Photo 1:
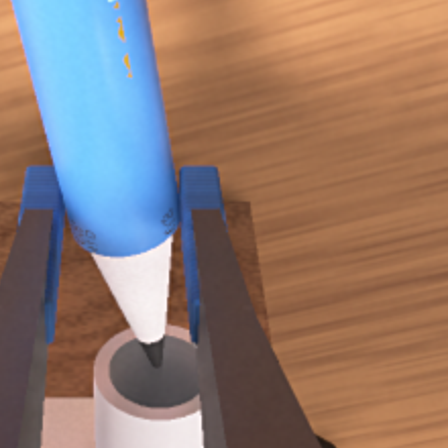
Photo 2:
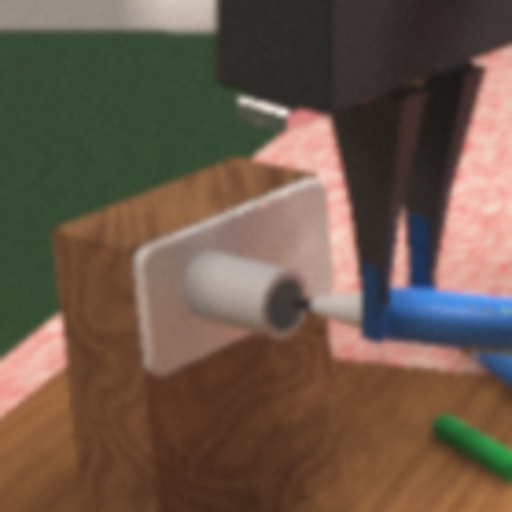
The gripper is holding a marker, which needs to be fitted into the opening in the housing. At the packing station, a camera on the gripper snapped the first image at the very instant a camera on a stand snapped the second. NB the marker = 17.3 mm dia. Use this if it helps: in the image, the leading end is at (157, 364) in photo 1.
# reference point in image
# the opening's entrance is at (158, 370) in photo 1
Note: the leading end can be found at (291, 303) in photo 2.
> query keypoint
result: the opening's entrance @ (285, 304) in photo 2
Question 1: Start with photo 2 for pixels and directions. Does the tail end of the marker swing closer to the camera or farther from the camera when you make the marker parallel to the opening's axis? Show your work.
If it were straight, the marker would be seen about 51° from end-on
It's seen about 58° from end-on
Its tail end leans 58 - 51 = 7° farther from the camera, so its leading end points closer to the camera
Answer: closer
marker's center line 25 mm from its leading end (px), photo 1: (135, 264)
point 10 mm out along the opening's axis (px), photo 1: (159, 330)
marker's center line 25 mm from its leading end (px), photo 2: (358, 310)
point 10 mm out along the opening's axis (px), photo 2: (309, 310)
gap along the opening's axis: 2.4 mm
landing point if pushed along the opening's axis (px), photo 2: (286, 301)
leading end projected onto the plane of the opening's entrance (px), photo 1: (156, 373)
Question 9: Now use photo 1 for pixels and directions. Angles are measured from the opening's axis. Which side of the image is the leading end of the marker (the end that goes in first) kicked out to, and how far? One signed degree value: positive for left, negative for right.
-9°
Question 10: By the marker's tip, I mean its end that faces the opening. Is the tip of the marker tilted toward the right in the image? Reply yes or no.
yes
